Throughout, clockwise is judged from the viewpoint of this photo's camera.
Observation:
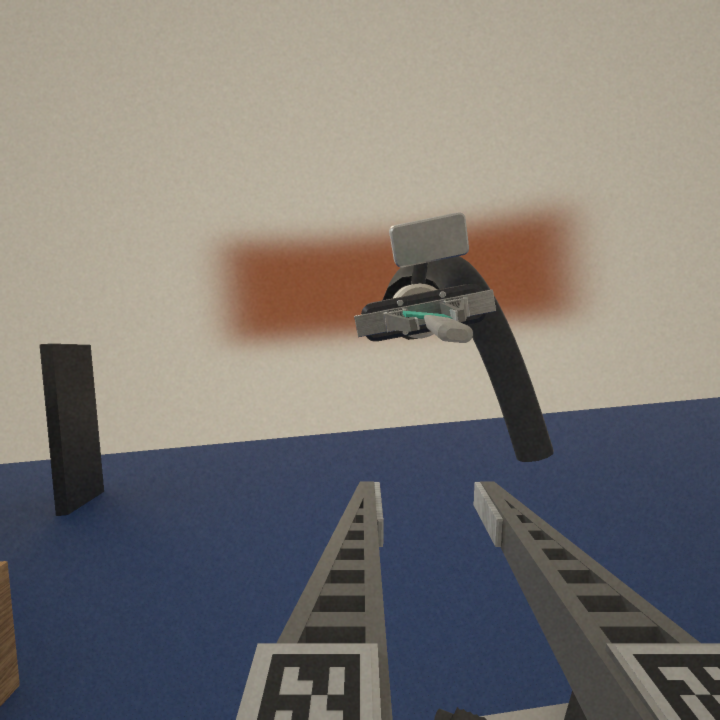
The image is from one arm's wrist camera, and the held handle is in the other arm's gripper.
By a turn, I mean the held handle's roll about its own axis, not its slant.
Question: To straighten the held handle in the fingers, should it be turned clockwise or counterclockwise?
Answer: counterclockwise
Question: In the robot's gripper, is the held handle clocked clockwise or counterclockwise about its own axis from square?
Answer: clockwise
